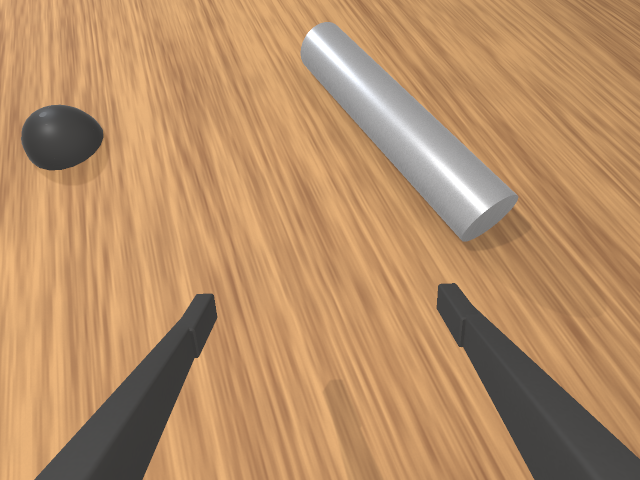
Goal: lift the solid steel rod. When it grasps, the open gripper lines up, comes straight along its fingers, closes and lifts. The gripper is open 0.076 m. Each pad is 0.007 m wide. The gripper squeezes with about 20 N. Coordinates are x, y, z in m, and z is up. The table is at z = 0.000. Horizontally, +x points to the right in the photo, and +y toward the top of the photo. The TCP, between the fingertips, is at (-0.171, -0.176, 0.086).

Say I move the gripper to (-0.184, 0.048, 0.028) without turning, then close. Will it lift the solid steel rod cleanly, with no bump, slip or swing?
No.

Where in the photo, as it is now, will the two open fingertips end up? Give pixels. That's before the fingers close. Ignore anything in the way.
(259, 57) and (357, 52)

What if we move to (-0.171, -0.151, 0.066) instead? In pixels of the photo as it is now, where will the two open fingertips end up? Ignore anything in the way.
(236, 266) and (416, 258)

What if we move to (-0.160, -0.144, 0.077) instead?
(259, 238) and (446, 230)

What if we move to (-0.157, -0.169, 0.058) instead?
(269, 313) and (451, 306)

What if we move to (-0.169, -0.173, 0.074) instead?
(231, 310) and (432, 301)
